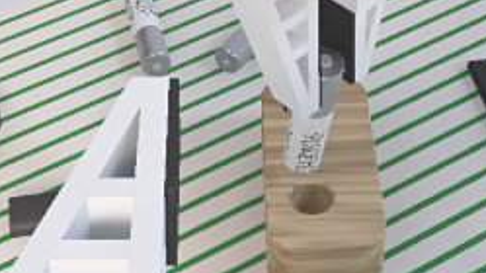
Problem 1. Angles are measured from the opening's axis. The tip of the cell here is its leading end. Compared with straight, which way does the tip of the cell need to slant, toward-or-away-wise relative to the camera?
Toward the camera
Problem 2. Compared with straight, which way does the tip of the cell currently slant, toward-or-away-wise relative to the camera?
Away from the camera
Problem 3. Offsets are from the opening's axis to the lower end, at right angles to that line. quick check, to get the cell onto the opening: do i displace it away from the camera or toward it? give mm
toward the camera, 3.8 mm
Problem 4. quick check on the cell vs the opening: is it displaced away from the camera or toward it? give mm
away from the camera, 3.8 mm
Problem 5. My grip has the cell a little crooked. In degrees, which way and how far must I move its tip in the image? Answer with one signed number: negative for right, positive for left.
-7°
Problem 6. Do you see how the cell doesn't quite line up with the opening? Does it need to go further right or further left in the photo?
It needs to go further right.
